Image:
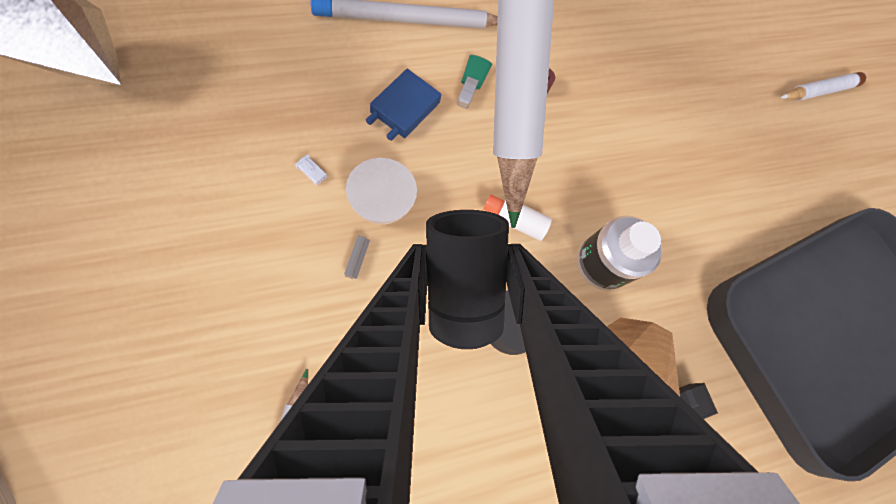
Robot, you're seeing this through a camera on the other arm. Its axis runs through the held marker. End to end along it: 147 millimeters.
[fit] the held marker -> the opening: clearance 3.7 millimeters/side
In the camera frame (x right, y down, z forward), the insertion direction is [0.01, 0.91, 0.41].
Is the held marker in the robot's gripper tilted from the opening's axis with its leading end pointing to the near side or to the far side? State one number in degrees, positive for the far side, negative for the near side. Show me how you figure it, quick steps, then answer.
If it were straight, the held marker would be seen about 69° from end-on
It's seen about 69° from end-on
Its rear end leans 69 - 69 = 0°
Answer: 0
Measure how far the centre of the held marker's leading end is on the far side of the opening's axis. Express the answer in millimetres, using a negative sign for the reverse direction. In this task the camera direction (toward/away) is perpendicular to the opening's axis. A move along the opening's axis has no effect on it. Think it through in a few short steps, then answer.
Leading end at (513, 227), opening at (467, 222)
Gap along the axis ≈ 1.3 mm
Pushed straight in, it lands at (513, 231)
Its miss has a component of 7.4 px to the near side
Scale that way ≈ 1.26 px/mm
Offset = 7.4 / 1.26 = 5.9 mm
Answer: -5.9
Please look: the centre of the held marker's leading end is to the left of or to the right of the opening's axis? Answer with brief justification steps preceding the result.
Leading end at (513, 227), opening at (467, 222)
Gap along the axis ≈ 1.3 mm
Pushed straight in, it lands at (513, 231)
Its miss has a component of 46.0 px right
Scale that way ≈ 3.57 px/mm
Offset = 46.0 / 3.57 = 12.9 mm
Answer: Right
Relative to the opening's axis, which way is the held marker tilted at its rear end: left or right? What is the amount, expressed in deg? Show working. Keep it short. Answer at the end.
Leading end at (513, 227)
30 mm back along its center line: (519, 112)
If it were straight, that would be at (519, 112)
The difference has a component of 0.0 px left
At about 4.1 px/mm, that's 0.0 / 4.1 = 0.0 mm
Its rear end leans asin(0.0 / 30) = 0° that way
Answer: 0°
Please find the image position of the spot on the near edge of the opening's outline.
(465, 235)
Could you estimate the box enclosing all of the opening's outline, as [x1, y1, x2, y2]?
[433, 211, 501, 235]
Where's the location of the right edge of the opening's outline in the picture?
(502, 223)
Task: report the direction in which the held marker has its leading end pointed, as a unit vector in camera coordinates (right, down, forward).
[0.01, 0.91, 0.41]
